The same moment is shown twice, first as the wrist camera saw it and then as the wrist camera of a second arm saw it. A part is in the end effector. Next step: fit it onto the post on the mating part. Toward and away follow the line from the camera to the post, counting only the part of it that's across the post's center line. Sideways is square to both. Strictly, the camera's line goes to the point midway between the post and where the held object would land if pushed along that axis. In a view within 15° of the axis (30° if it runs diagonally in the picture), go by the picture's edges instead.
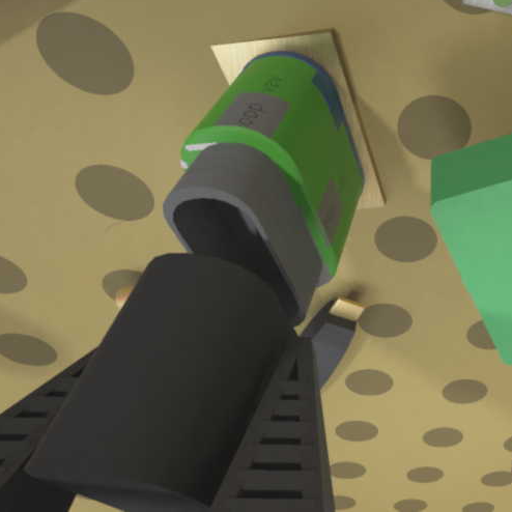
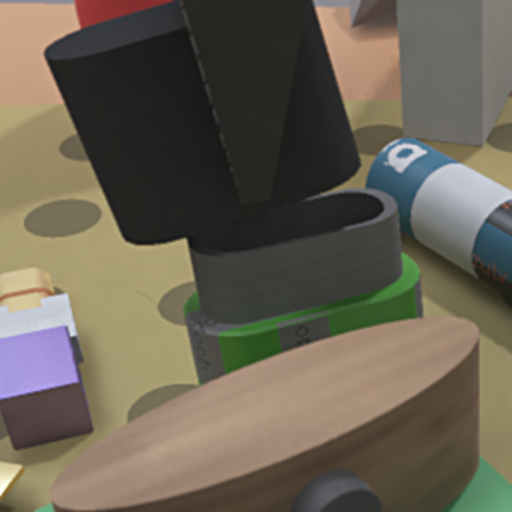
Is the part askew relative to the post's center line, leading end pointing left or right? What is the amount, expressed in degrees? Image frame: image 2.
10° right
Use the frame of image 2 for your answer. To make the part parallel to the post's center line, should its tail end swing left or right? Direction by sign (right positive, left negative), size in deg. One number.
10
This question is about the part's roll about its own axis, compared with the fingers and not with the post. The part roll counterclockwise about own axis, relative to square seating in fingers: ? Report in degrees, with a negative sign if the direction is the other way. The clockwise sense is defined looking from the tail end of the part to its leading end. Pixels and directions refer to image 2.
1
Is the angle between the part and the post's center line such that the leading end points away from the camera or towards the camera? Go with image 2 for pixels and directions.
Towards
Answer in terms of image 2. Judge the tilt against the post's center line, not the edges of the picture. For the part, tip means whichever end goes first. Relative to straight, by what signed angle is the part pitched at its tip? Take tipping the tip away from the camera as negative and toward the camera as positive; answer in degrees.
+3°
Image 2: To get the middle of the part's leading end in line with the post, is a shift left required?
No
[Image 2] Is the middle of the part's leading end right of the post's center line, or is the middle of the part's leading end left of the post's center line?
Left
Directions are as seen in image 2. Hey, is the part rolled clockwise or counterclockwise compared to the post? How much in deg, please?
8° clockwise
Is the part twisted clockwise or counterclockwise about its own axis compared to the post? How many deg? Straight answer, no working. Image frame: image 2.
8° clockwise
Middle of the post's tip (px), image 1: [241, 268]
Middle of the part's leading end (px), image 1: [238, 319]
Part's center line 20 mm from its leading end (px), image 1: [190, 428]
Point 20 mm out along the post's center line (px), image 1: [193, 361]
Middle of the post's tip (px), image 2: [293, 220]
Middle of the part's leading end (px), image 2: [243, 196]
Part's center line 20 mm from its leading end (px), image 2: [202, 84]
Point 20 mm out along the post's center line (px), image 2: [277, 110]
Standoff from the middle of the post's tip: 6 mm
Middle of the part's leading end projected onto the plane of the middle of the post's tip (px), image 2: [248, 226]
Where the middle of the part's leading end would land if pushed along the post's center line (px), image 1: [249, 296]
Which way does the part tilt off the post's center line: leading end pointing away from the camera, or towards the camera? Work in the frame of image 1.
Towards
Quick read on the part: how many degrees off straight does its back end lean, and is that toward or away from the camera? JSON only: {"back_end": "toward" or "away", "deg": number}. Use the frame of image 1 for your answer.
{"back_end": "away", "deg": 10}
